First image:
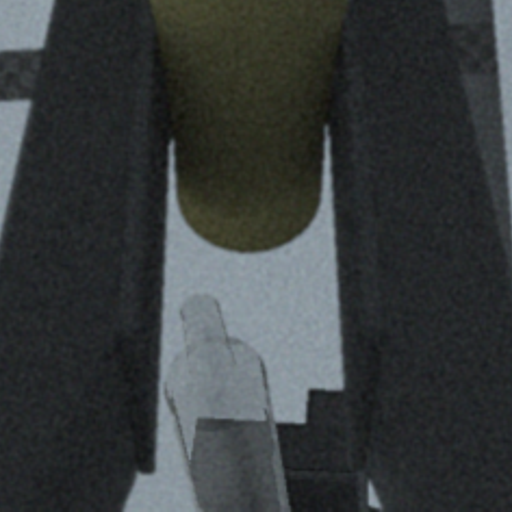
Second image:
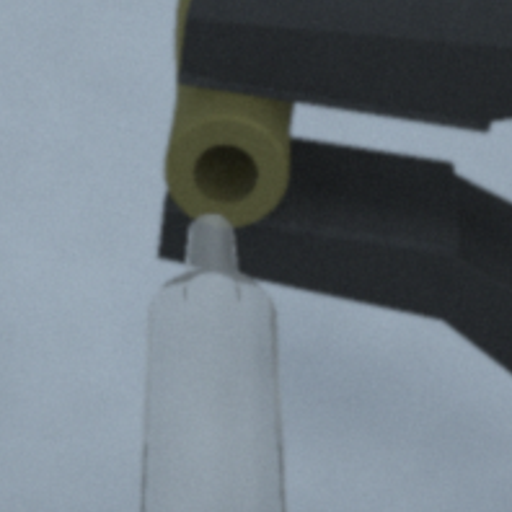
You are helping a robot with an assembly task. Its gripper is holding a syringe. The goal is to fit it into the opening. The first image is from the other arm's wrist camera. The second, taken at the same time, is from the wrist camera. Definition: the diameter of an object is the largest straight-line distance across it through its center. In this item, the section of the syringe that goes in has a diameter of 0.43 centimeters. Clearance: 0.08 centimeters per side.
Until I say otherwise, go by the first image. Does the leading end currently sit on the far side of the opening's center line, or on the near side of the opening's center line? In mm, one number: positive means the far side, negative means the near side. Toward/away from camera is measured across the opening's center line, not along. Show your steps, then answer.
The first image: leading end at (200, 310), opening at (249, 191)
The second image: leading end at (211, 232), opening at (225, 174)
Let g be the gap along the axis, d the offset away from the first image's camera, and s the offset to the right in the first image
s ≈ -4.3 mm
In the first image it looks 10.1 mm out along the axis: 0.57 g - 0.82 d - 0.03 s = 10.1
In the second image it looks -0.5 mm across the axis (right is positive): -1.0 d - 0.05 s = -0.5
Solving: g = 18.5 mm, d = 0.7 mm
Final answer: 0.7

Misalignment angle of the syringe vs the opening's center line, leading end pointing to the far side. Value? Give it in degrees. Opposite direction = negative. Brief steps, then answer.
Leading end at (200, 310)
30 mm back along its center line: (237, 485)
If it were straight, that would be at (207, 462)
The difference has a component of 25.7 px to the near side
At about 9.9 px/mm, that's 25.7 / 9.9 = 2.6 mm
Its back end leans asin(2.6 / 30) = 5° that way, so its leading end points to the far side
Final answer: 5

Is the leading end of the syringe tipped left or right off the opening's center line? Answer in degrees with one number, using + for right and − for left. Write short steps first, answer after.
Leading end at (200, 310)
30 mm back along its center line: (237, 485)
If it were straight, that would be at (207, 462)
The difference has a component of 29.5 px right
At about 9.79 px/mm, that's 29.5 / 9.79 = 3.0 mm
Its back end leans asin(3.0 / 30) = 6° that way, so its leading end points left
Final answer: -6

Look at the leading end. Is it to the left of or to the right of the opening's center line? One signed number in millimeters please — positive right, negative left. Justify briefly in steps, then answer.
Leading end at (200, 310), opening at (249, 191)
Gap along the axis ≈ 18.7 mm
Pushed straight in, it lands at (193, 185)
Its miss has a component of 55.0 px left
Scale that way ≈ 12.89 px/mm
Offset = 55.0 / 12.89 = 4.3 mm
Final answer: -4.3

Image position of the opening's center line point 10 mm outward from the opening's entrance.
(249, 262)

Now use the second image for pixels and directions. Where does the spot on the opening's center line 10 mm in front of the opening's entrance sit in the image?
(218, 227)

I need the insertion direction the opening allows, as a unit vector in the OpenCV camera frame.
[0.06, -0.60, 0.80]

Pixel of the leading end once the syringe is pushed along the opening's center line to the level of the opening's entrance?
(225, 130)

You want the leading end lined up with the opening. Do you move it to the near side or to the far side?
Far side

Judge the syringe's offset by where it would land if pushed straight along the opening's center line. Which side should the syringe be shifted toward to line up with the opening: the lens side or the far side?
the far side
